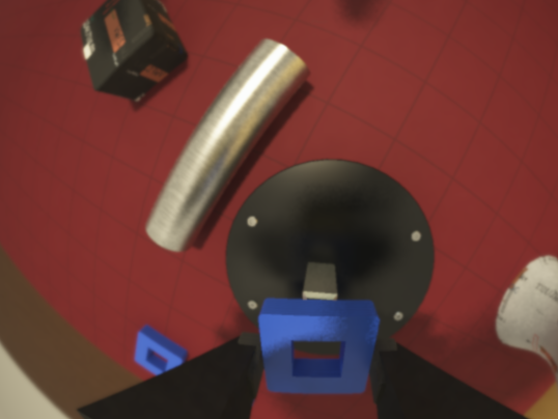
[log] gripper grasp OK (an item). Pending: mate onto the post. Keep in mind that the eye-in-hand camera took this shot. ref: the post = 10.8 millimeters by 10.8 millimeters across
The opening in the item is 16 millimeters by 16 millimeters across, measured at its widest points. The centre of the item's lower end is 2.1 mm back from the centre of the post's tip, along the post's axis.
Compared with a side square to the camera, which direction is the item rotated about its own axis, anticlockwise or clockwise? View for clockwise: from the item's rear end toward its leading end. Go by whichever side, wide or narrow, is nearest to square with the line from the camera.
clockwise

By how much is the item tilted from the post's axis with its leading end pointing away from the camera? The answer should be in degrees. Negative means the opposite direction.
-1.5

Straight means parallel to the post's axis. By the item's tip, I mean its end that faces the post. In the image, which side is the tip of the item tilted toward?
Left

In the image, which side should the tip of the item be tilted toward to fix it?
Right

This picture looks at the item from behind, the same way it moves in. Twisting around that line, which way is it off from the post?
Counterclockwise.

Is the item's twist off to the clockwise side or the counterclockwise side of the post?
counterclockwise

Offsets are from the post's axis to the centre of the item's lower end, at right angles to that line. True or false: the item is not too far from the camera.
False

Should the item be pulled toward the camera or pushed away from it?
pulled

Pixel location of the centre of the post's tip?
(318, 309)

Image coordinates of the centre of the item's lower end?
(317, 341)

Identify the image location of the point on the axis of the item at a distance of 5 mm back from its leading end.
(317, 351)

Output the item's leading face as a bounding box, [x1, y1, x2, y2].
[263, 297, 373, 374]

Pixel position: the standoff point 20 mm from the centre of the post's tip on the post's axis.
(316, 349)

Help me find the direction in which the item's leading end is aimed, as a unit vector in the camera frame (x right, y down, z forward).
[0.00, -0.32, 0.95]

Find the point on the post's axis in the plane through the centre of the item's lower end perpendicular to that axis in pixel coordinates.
(318, 313)

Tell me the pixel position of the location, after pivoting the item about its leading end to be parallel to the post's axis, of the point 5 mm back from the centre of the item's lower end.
(316, 351)

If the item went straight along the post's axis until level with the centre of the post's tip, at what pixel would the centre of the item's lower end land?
(317, 338)
